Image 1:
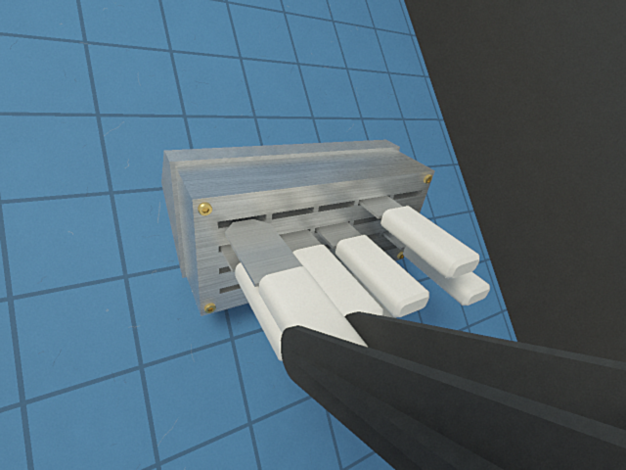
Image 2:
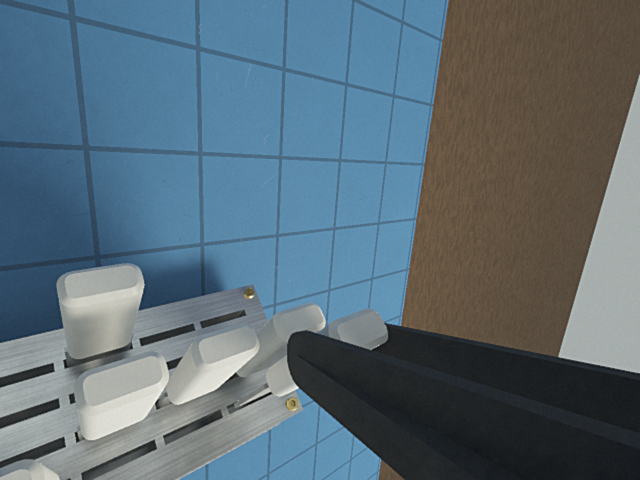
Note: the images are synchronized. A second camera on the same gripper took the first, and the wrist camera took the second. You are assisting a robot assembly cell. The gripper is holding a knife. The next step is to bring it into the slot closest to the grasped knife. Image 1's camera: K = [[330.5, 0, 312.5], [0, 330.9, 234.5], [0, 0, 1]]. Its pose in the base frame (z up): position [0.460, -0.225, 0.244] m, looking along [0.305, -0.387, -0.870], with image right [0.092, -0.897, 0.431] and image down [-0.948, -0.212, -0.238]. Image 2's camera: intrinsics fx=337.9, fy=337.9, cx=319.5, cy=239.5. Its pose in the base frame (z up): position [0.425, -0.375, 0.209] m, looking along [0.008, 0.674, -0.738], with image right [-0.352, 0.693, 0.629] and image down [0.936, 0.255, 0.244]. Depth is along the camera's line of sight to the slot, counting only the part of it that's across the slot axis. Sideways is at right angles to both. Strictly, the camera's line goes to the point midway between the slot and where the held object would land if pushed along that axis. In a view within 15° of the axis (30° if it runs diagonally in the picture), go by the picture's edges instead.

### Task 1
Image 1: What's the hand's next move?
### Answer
It's lined up and straight, so push it straight in.

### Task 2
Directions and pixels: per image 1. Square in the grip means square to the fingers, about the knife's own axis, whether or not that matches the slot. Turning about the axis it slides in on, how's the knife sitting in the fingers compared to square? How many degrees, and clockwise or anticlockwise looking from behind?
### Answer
9 degrees anticlockwise

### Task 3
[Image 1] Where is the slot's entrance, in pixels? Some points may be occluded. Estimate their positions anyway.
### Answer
(243, 221)

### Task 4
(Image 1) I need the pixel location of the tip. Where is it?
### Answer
(243, 221)

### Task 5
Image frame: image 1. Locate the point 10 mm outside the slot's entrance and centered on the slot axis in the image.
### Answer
(249, 231)

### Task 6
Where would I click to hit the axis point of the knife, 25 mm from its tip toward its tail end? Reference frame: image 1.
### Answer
(260, 247)

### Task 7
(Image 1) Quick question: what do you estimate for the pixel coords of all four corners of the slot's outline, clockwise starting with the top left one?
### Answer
(217, 221), (266, 214), (266, 220), (217, 228)

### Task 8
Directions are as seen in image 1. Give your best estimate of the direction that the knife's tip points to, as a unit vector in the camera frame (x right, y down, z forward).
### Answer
[-0.49, -0.53, 0.69]

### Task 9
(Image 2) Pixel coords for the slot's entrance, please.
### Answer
(252, 399)

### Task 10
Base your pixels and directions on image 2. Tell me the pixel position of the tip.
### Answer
(252, 398)

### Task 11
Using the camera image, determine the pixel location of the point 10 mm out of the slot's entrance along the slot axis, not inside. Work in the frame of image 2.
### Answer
(258, 395)

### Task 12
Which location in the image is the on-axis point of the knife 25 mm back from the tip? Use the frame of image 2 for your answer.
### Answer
(269, 388)

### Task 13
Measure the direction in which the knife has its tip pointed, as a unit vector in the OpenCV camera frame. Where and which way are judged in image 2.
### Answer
[-0.47, 0.53, 0.70]

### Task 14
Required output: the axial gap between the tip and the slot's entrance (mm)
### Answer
0

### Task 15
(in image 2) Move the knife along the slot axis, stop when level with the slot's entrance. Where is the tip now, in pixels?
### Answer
(252, 398)

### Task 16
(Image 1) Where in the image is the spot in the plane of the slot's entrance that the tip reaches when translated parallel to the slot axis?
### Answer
(243, 221)
